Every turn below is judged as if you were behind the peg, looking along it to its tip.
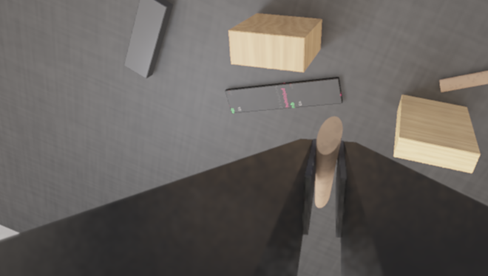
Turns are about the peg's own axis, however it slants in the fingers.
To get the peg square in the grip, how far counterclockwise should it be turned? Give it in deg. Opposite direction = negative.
15

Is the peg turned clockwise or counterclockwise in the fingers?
Clockwise
